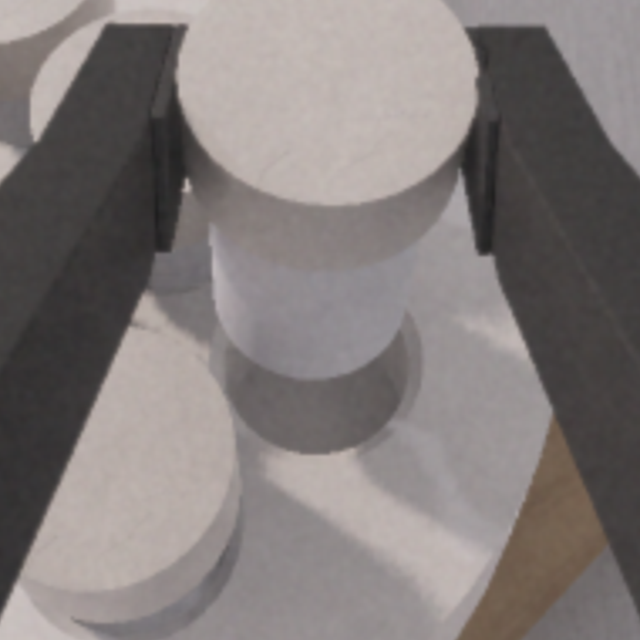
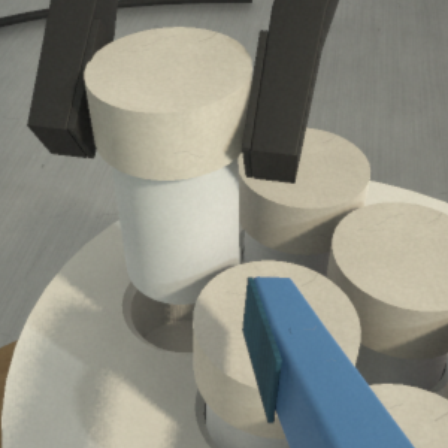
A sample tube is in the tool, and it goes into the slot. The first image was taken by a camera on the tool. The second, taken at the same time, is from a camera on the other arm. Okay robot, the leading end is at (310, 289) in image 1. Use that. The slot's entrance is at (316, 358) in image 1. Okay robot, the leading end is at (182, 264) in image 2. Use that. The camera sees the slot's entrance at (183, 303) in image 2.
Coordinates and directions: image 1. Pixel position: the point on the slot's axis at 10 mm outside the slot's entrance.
(316, 330)
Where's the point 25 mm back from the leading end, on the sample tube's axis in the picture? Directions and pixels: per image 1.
(317, 201)
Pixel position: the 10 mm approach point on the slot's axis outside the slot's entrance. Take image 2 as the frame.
(182, 276)
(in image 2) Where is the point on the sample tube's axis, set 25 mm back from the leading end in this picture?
(176, 181)
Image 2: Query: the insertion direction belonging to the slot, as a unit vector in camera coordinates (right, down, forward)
[0.06, 0.78, 0.62]
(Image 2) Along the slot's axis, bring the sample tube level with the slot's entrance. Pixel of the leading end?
(184, 312)
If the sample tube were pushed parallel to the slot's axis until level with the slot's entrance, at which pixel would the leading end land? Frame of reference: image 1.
(311, 340)
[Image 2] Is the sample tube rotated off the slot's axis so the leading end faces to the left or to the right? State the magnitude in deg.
2.2 degrees right
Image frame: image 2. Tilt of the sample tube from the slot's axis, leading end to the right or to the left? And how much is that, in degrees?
2.2 degrees right
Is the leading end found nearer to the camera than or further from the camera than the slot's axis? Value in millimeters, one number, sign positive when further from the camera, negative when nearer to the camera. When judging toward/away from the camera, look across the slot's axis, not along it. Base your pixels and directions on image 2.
-2.8
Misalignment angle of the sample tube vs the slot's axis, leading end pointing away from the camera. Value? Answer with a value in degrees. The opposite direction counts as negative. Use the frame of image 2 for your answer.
-0.5
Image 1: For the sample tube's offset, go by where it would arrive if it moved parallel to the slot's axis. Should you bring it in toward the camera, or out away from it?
In toward the camera
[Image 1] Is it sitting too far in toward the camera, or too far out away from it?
Too far out away from it
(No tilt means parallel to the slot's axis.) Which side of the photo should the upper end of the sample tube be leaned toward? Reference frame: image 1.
The left.
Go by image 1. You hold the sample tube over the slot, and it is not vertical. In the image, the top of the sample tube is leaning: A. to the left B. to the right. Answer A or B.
B
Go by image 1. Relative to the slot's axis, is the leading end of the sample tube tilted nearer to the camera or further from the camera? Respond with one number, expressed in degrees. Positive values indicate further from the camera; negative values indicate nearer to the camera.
0.0
